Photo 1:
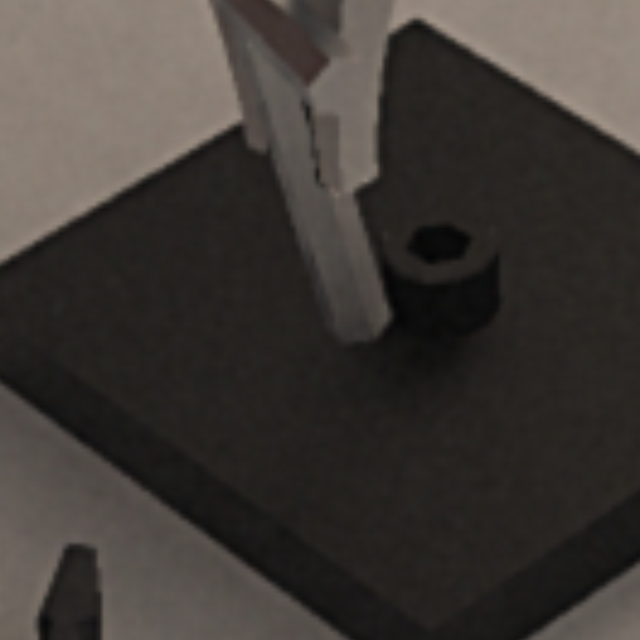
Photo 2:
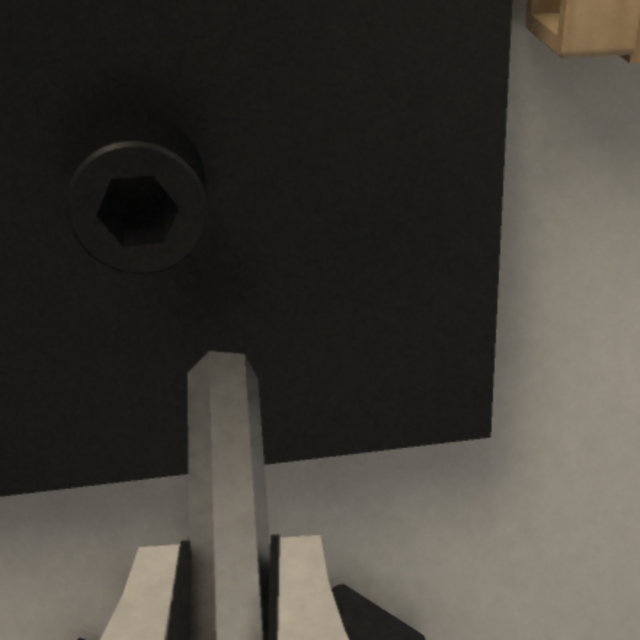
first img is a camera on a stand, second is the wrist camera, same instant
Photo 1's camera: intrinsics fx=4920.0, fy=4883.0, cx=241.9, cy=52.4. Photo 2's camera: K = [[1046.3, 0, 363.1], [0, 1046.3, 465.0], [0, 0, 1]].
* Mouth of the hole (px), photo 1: (438, 243)
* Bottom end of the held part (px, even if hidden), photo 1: (359, 324)
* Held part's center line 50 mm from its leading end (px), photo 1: (265, 24)
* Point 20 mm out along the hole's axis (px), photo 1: (431, 117)
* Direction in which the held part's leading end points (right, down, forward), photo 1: [0.23, 0.72, 0.65]
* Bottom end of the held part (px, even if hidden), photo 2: (223, 373)
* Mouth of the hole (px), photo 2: (137, 211)
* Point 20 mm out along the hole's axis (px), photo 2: (135, 298)
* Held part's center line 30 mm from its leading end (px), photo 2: (231, 582)
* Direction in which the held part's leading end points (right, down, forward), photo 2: [-0.12, -0.71, 0.69]
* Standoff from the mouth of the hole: 2.4 mm
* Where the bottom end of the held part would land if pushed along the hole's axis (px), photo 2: (221, 362)
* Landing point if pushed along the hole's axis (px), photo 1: (360, 339)

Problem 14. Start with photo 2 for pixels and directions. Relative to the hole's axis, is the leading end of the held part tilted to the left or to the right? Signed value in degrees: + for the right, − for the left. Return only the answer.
2

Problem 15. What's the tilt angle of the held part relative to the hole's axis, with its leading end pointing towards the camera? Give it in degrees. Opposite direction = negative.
10

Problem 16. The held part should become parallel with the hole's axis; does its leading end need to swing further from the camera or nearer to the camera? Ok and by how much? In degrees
Further, 10°

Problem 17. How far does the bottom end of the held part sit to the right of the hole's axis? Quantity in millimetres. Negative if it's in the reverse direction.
8.2

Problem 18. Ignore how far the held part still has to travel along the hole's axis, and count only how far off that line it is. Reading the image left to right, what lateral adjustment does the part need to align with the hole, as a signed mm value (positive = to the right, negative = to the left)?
-8.2 mm

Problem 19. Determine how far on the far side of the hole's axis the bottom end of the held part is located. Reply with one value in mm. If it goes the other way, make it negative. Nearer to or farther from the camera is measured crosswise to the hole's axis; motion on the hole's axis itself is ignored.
18.4

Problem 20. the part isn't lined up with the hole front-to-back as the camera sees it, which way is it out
back, away from the camera

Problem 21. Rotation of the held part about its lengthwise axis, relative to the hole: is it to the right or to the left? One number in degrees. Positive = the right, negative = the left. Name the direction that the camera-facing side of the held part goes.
13

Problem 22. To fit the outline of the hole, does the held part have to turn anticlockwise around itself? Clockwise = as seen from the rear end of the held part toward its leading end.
Yes
